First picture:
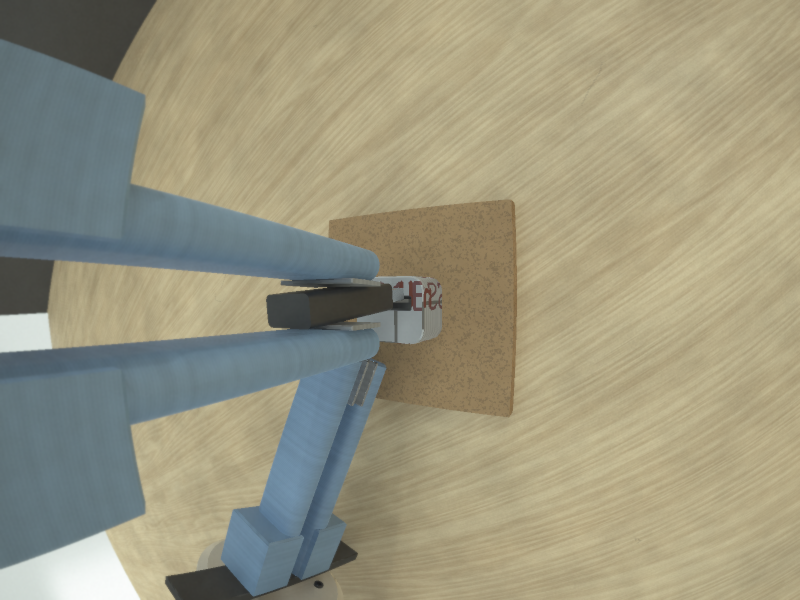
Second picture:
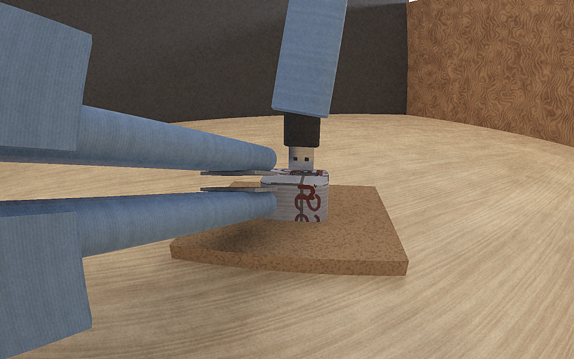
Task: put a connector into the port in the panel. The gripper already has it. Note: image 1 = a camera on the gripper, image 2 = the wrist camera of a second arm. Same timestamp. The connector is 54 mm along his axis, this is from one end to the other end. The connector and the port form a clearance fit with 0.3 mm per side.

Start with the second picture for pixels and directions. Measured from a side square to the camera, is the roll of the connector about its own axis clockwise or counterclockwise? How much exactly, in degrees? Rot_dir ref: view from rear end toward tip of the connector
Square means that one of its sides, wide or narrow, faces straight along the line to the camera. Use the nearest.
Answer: Clockwise, 4°

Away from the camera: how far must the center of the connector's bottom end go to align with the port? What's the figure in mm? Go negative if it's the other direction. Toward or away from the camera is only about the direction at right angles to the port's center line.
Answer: -3.6

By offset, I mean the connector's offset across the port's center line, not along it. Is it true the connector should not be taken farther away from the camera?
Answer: Yes

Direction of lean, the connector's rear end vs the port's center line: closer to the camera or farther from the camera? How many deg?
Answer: Closer, 4°
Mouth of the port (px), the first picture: (396, 303)
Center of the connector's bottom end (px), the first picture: (390, 294)
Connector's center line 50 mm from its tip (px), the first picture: (297, 309)
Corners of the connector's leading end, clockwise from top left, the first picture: (376, 288), (403, 287), (404, 299), (376, 300)
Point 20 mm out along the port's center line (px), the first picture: (365, 305)
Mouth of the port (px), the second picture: (304, 174)
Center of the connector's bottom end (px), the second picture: (301, 169)
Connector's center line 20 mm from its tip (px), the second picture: (302, 127)
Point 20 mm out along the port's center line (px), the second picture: (304, 131)
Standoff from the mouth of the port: 1.4 mm
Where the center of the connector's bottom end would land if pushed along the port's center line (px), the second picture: (301, 172)
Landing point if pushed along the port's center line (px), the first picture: (391, 294)

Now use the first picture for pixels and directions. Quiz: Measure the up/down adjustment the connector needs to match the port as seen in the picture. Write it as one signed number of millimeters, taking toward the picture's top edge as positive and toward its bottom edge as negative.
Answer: -3.5 mm

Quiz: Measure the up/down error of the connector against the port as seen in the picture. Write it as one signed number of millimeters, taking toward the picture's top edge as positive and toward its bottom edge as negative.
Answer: +3.5 mm

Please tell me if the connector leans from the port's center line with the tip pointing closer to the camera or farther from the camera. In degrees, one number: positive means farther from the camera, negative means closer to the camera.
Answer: 1
